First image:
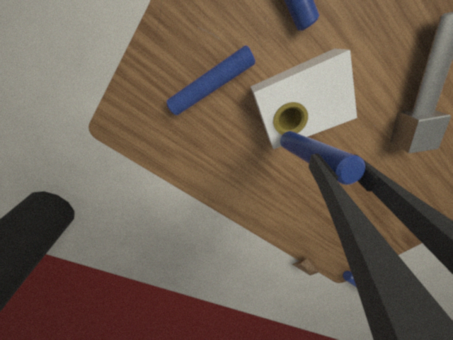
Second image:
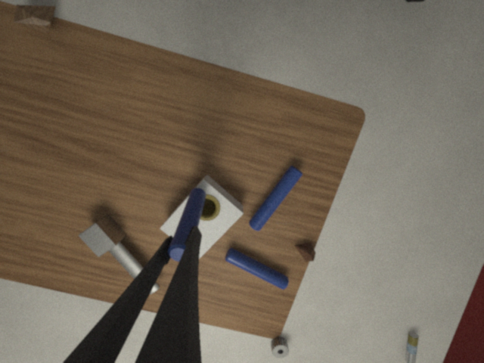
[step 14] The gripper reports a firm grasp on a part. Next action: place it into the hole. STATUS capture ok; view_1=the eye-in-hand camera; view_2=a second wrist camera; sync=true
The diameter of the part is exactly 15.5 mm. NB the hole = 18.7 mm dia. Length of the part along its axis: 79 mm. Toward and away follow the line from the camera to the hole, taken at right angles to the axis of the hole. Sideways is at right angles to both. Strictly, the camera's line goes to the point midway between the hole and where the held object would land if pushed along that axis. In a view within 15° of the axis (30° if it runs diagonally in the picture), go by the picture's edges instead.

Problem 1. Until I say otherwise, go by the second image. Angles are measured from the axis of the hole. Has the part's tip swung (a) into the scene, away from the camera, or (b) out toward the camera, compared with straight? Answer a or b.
b
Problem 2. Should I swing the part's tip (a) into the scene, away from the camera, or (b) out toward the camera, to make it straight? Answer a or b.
a
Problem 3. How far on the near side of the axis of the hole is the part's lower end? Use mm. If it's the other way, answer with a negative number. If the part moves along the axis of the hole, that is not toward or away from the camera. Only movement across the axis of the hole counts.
+10.7
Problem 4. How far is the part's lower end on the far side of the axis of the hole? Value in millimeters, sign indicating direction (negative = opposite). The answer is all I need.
-10.7
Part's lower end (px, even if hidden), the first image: (288, 139)
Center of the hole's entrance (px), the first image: (290, 120)
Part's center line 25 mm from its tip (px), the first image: (301, 146)
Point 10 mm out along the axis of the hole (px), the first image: (294, 124)
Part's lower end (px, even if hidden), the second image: (198, 193)
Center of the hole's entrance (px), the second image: (206, 208)
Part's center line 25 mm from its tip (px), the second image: (193, 208)
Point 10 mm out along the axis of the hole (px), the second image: (205, 211)
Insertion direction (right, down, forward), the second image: [0.00, -0.23, 0.97]
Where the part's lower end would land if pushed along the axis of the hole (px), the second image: (198, 193)
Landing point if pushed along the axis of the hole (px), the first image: (287, 139)
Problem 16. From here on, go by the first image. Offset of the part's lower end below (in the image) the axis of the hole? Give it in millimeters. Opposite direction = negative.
+16.8
